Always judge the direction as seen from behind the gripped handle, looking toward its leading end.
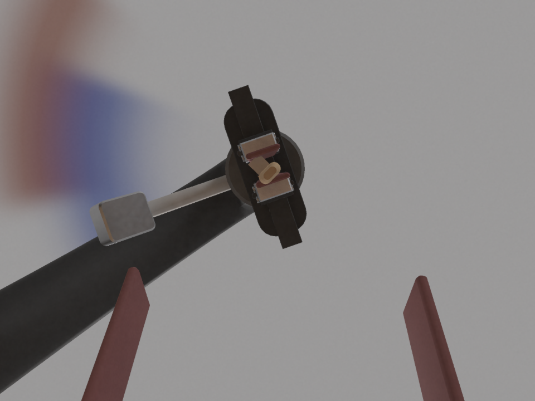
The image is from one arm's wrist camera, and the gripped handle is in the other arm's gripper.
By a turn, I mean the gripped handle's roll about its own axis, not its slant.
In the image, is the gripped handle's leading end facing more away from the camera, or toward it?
Toward
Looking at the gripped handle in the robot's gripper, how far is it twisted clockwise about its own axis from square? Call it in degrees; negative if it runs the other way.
26.8
